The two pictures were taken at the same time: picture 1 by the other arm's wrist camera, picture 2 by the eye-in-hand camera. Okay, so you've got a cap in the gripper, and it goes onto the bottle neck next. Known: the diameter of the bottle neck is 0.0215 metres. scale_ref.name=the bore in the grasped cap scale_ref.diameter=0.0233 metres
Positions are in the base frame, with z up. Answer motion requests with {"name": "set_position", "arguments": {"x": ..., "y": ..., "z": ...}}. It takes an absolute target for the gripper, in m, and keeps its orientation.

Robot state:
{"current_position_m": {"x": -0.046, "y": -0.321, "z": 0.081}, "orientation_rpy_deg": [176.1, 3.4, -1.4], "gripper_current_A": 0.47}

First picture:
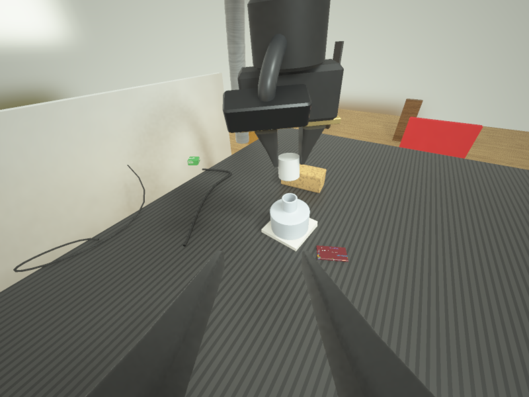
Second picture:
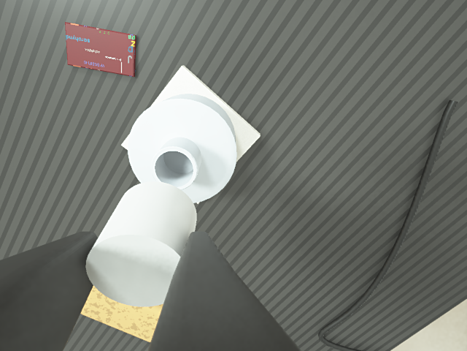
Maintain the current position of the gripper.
{"name": "set_position", "arguments": {"x": -0.046, "y": -0.321, "z": 0.081}}
